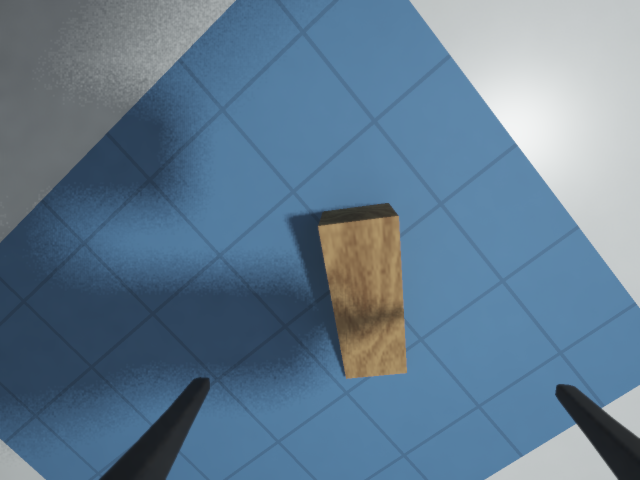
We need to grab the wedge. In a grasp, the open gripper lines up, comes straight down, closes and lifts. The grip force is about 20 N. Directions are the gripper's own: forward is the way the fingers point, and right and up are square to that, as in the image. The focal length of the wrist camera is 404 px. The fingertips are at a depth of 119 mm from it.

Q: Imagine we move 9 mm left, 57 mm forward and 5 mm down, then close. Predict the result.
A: The fingers miss it, and close on air.

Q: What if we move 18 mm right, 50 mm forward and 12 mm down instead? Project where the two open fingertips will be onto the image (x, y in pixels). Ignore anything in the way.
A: (290, 341) and (535, 345)

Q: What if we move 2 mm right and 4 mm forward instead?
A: (220, 375) and (555, 382)

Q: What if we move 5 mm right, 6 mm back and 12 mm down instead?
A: (221, 430) and (578, 439)

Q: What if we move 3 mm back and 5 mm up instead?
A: (205, 372) and (563, 379)
